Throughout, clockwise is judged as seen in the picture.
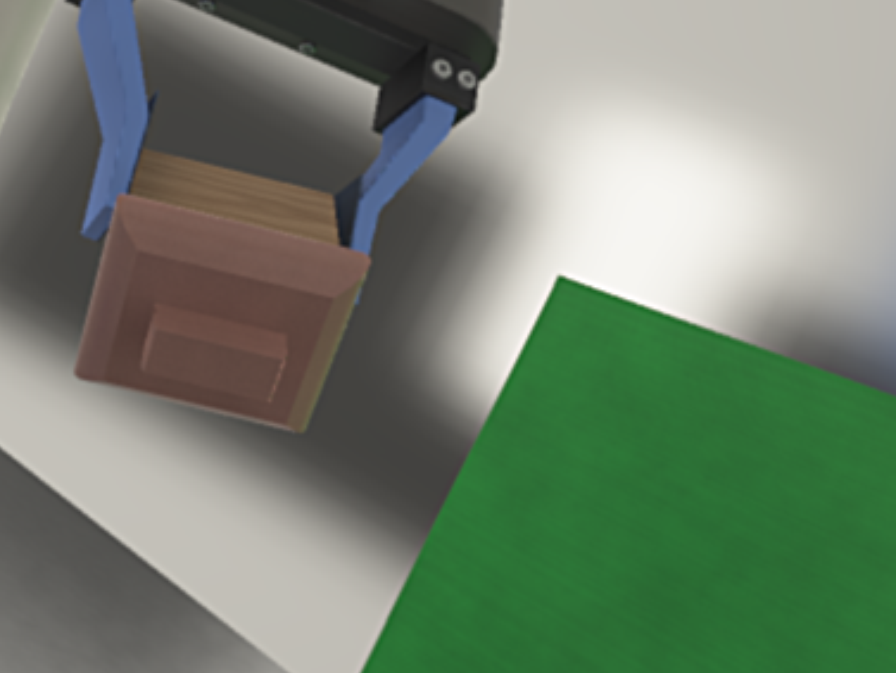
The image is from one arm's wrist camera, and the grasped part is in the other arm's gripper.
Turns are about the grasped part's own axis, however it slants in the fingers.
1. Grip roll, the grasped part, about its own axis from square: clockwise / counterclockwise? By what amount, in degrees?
11° counterclockwise
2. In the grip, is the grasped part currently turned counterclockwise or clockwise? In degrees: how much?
11° counterclockwise
